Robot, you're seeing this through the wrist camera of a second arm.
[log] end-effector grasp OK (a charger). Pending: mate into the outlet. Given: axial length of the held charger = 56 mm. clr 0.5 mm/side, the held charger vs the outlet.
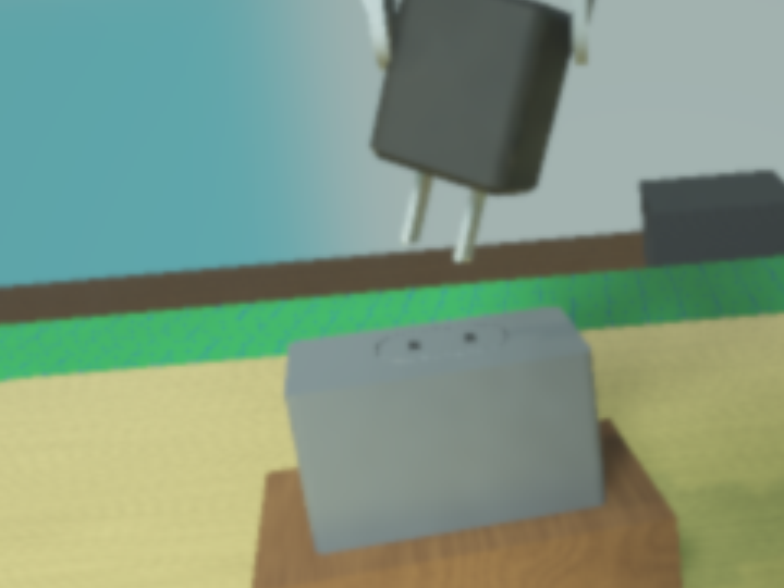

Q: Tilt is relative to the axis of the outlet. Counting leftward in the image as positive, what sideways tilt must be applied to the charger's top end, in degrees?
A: 21°
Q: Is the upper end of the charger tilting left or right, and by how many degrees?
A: Right, 21 degrees
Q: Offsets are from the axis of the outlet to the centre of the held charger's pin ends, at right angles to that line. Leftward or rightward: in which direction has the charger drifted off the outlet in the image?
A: Rightward
